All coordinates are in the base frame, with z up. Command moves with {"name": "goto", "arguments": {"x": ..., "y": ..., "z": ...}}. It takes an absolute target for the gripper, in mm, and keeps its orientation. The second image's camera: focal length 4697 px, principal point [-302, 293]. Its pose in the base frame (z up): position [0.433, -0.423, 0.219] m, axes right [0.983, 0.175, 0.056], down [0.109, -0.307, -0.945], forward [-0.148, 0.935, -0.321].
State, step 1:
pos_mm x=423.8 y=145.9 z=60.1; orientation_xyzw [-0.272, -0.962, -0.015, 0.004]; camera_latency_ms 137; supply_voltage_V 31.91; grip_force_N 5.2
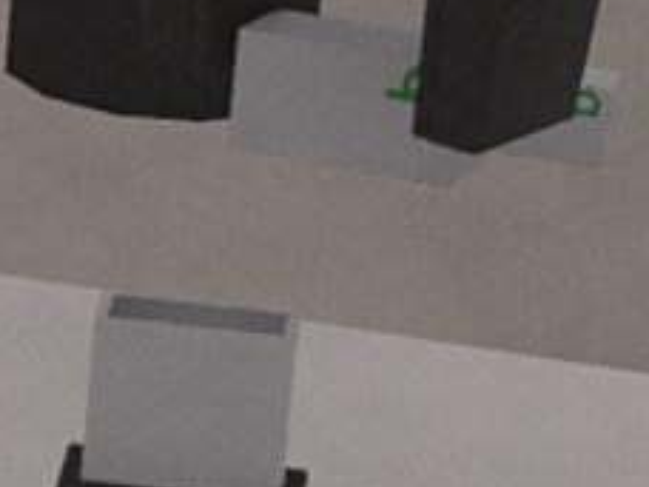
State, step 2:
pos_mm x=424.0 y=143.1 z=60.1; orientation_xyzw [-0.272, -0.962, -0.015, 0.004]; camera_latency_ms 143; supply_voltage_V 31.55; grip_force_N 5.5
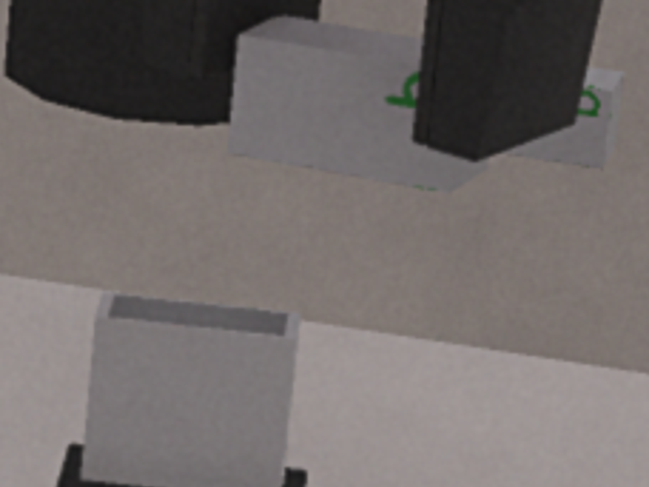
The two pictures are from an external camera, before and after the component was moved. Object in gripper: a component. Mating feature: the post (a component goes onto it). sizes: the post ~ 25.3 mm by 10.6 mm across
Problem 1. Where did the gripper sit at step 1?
x=423.8 y=145.9 z=60.1
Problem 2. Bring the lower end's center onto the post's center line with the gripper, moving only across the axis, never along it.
{"name": "goto", "arguments": {"x": 406.2, "y": 142.5, "z": 60.1}}
